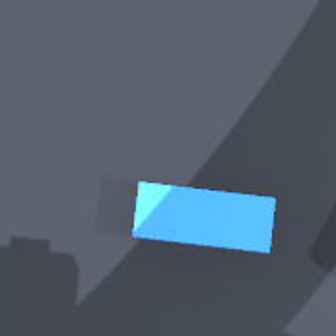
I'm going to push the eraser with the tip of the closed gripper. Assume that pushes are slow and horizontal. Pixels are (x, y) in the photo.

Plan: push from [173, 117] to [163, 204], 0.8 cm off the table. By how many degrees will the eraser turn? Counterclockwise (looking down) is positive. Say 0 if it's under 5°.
20
